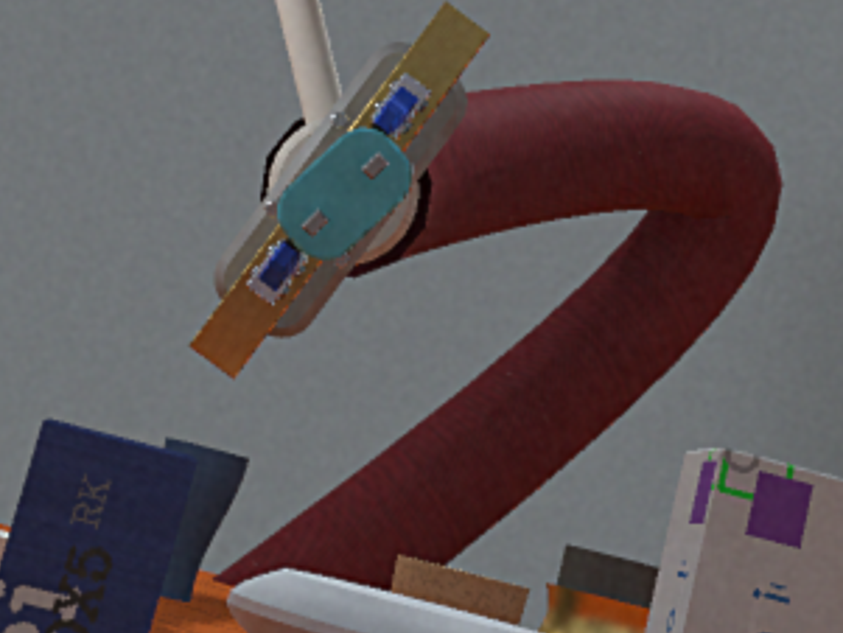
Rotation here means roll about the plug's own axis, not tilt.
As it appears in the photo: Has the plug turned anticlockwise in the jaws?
No
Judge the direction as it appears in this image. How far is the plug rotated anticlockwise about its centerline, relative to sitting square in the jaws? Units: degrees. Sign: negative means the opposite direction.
-10
